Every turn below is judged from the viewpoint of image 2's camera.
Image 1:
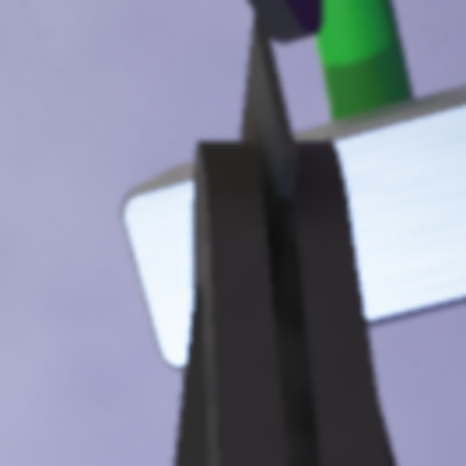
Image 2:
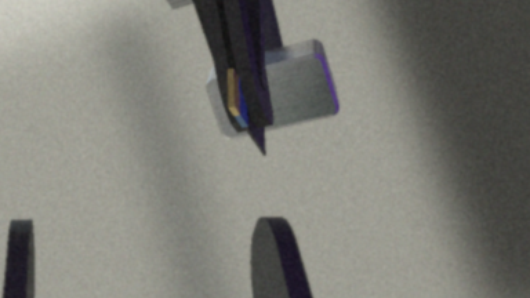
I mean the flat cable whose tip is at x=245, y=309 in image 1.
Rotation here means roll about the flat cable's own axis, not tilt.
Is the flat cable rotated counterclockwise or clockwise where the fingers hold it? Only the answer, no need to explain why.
clockwise
